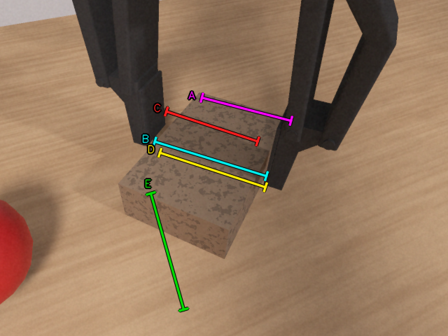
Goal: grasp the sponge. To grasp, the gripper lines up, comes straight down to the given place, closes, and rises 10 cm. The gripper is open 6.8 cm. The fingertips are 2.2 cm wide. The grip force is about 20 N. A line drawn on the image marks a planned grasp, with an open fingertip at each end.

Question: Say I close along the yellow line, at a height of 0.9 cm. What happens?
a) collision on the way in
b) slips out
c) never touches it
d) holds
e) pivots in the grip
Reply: d
